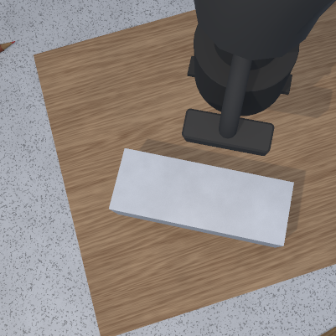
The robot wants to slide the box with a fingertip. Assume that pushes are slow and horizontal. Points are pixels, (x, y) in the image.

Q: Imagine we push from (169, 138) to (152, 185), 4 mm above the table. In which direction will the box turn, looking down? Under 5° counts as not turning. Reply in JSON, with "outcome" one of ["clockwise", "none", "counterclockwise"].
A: {"outcome": "counterclockwise"}

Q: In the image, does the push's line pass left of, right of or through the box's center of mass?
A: Left of it

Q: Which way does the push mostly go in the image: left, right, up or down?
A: down
